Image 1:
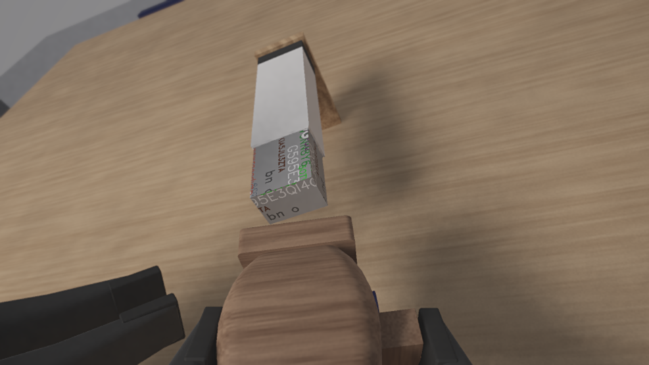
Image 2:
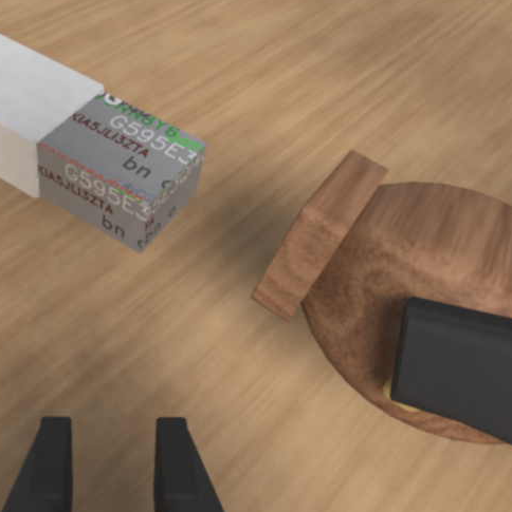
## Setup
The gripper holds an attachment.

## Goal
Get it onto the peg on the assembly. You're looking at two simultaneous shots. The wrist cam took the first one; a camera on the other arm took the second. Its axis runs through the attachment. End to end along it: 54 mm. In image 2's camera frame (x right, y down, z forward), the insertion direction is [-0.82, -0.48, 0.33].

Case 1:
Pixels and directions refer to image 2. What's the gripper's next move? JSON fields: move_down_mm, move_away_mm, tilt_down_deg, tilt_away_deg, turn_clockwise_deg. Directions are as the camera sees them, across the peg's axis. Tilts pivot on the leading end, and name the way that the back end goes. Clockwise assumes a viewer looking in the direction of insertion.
{"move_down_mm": 8.5, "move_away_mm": 0.1, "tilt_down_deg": -3, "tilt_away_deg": -2, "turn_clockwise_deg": -15}
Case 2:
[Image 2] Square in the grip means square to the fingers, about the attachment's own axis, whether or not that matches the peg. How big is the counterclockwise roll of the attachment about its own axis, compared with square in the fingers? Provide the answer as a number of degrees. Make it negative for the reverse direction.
7
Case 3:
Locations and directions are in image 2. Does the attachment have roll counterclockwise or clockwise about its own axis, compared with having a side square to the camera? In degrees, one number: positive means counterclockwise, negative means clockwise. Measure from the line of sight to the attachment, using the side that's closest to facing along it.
31
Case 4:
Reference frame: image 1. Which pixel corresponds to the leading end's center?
(301, 245)
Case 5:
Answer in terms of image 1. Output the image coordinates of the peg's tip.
(289, 201)
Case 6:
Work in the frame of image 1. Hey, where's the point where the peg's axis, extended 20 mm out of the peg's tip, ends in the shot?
(290, 244)
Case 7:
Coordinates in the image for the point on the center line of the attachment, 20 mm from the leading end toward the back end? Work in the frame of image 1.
(303, 305)
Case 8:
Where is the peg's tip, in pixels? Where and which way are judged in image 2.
(174, 198)
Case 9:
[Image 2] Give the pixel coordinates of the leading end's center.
(302, 221)
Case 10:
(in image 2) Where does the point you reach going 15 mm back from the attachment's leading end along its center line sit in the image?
(367, 260)
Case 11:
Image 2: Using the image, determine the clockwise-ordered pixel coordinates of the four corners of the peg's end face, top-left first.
(207, 142), (195, 192), (140, 254), (148, 205)
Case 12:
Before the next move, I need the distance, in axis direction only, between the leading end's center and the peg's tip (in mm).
26.9
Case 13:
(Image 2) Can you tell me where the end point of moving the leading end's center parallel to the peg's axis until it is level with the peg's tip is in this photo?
(192, 164)
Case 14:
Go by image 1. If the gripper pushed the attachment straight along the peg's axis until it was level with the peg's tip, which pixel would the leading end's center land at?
(298, 186)
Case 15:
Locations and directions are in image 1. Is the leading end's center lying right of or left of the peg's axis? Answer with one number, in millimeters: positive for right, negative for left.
3.4
